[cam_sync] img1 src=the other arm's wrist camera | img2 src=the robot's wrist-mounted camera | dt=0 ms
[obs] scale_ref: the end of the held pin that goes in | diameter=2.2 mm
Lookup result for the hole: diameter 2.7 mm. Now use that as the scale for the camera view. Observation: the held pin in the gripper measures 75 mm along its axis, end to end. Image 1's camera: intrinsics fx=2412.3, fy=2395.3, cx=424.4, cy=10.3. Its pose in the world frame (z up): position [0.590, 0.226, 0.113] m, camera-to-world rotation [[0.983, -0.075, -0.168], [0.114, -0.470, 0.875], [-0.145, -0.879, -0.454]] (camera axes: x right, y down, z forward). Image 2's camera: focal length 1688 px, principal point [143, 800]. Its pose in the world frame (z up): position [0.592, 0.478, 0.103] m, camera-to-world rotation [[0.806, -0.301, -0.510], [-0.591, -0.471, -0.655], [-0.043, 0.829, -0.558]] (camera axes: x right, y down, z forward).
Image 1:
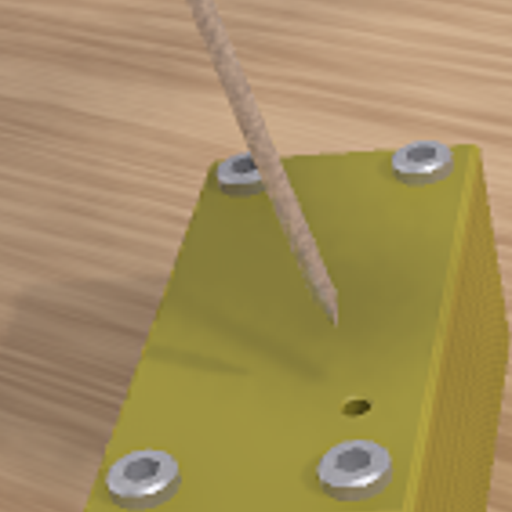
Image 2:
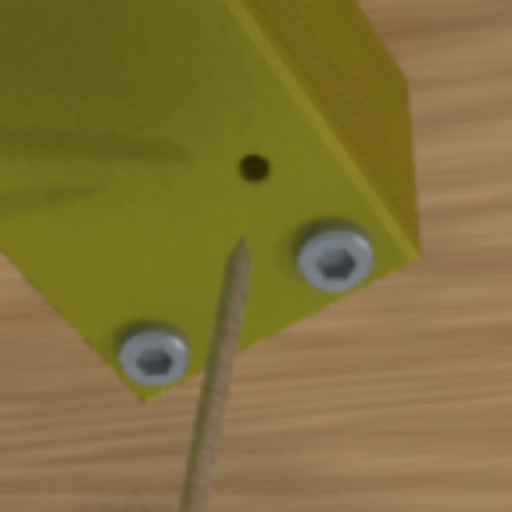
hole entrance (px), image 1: [355, 405]
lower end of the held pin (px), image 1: [336, 325]
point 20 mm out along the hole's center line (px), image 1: [320, 225]
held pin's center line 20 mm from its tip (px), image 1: [261, 148]
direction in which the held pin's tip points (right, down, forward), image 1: [0.31, 0.84, 0.44]
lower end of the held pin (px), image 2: [244, 236]
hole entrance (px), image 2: [253, 171]
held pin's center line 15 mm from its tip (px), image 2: [216, 379]
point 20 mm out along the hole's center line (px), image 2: [251, 333]
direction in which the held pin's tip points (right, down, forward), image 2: [0.17, -0.88, 0.45]
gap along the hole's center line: 8.7 mm
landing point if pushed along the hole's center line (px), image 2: [245, 169]
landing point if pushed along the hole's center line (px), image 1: [351, 401]
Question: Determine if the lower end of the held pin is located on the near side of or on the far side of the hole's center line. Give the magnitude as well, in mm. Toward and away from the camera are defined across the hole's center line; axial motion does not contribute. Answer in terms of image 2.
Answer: 0.2 mm to the near side
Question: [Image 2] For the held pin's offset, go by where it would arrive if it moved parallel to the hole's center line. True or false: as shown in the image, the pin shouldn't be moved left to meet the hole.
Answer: True
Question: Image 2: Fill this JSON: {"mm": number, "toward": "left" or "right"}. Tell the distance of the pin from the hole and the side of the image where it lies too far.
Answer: {"mm": 0.7, "toward": "left"}
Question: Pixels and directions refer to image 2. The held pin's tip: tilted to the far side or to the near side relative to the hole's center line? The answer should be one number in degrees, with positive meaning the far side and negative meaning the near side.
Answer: -7
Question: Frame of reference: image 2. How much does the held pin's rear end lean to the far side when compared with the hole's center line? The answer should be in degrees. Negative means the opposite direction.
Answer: +7
